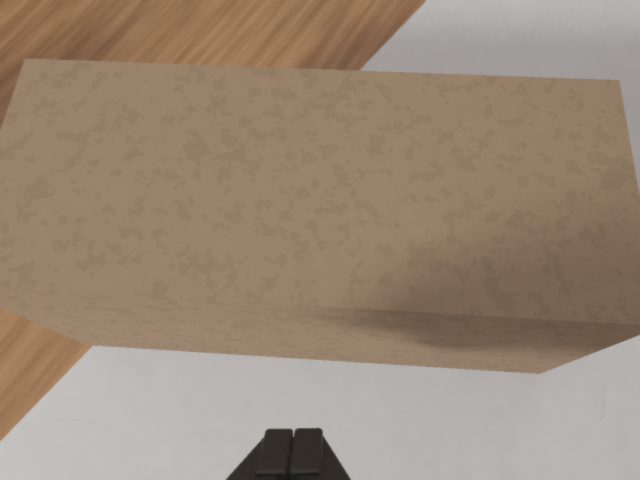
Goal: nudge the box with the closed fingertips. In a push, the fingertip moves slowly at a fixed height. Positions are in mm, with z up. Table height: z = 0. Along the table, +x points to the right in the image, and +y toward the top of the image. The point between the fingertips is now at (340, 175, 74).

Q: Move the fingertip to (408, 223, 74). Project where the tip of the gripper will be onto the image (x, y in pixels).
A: (539, 259)

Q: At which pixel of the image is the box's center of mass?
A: (310, 233)

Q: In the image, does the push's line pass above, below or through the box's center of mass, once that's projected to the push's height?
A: Below it

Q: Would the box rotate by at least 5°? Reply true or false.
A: true

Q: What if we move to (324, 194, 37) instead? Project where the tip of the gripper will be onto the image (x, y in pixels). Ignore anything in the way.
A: (255, 384)

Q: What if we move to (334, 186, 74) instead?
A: (272, 399)
